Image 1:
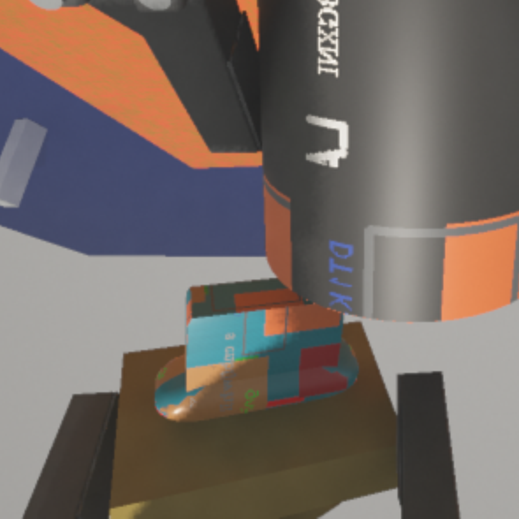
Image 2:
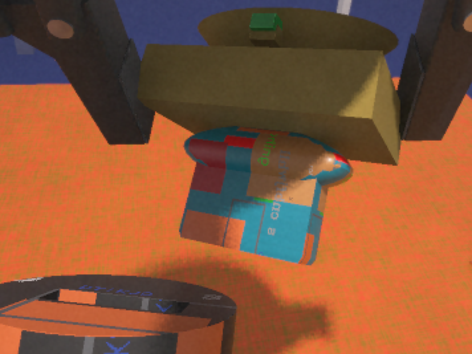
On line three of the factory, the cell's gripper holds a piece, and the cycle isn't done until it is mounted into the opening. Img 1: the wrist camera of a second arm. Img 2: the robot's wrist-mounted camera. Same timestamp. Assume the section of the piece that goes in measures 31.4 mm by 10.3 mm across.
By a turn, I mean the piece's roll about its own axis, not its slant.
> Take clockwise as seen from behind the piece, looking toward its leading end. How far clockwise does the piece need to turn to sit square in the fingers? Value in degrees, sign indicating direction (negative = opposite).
-19.6

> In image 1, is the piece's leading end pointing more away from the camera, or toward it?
Toward

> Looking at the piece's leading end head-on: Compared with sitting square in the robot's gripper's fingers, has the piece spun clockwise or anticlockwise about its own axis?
Anticlockwise

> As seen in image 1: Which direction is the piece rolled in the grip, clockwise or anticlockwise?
Anticlockwise

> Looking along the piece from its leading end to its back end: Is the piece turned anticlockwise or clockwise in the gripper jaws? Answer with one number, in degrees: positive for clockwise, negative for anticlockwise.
-19.6
